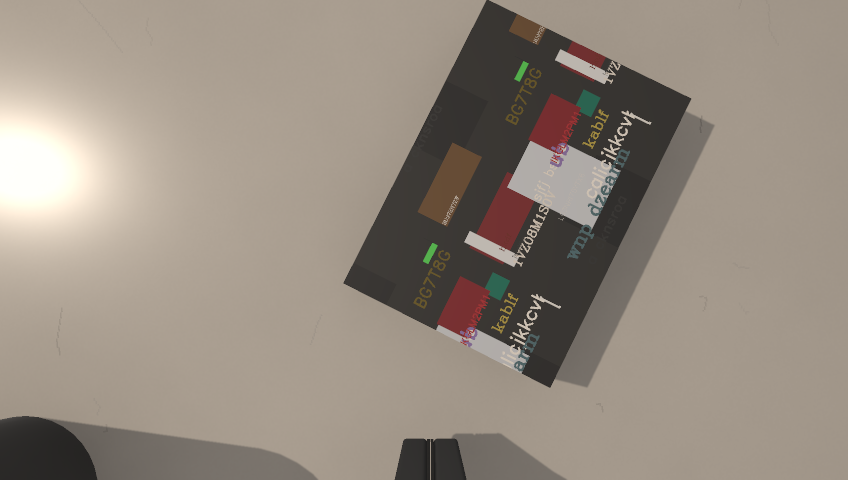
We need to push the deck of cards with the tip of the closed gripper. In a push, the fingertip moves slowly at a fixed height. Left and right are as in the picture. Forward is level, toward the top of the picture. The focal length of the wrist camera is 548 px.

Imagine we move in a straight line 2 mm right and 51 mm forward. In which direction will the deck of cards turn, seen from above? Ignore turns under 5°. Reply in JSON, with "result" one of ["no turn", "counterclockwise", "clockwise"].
{"result": "clockwise"}

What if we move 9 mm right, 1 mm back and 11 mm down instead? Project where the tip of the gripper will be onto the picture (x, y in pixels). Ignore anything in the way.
(462, 459)

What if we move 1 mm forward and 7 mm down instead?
(430, 458)
